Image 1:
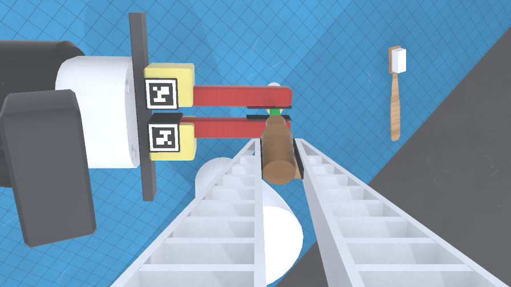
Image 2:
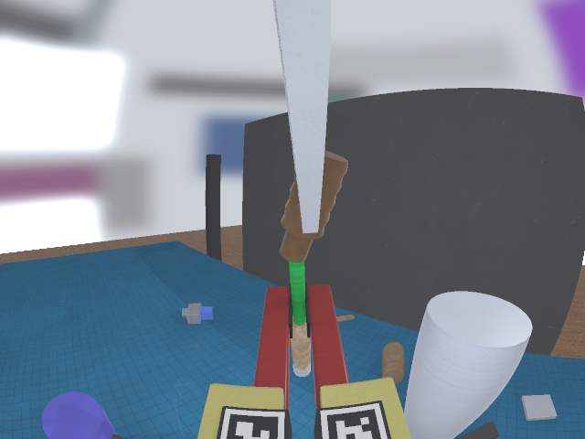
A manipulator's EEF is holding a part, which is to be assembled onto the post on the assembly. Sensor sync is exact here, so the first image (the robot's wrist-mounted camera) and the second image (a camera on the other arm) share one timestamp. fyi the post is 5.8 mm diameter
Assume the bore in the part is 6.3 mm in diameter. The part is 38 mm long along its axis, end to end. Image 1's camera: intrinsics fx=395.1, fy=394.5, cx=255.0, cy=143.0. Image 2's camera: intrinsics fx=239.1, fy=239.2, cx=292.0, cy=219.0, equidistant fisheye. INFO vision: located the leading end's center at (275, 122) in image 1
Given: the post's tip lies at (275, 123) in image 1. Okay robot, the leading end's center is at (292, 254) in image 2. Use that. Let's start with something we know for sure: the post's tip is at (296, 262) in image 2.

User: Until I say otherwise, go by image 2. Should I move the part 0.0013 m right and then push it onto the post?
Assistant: Not yet. Tilt the part's back end 19° left and 2° to the near side, pivoting on its leading end. Then make that move, and slide it straight on.
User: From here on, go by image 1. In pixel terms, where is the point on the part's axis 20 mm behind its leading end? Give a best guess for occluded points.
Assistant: (277, 147)
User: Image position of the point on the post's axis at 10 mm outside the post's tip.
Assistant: (275, 128)
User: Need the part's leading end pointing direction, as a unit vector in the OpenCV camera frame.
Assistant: [0.00, -0.61, 0.80]
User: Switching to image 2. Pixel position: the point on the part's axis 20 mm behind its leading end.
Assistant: (309, 205)
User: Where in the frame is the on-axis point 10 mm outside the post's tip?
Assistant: (295, 240)
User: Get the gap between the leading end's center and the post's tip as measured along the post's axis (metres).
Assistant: 0.0036
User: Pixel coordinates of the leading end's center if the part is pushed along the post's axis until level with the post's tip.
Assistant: (293, 262)
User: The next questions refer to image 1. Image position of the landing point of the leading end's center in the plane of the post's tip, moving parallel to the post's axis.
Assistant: (275, 120)
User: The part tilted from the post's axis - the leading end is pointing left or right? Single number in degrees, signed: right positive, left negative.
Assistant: -1
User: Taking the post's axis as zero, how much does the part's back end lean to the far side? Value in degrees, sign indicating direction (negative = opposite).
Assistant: 19
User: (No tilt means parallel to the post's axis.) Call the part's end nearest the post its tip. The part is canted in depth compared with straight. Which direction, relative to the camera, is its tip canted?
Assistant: Toward the camera
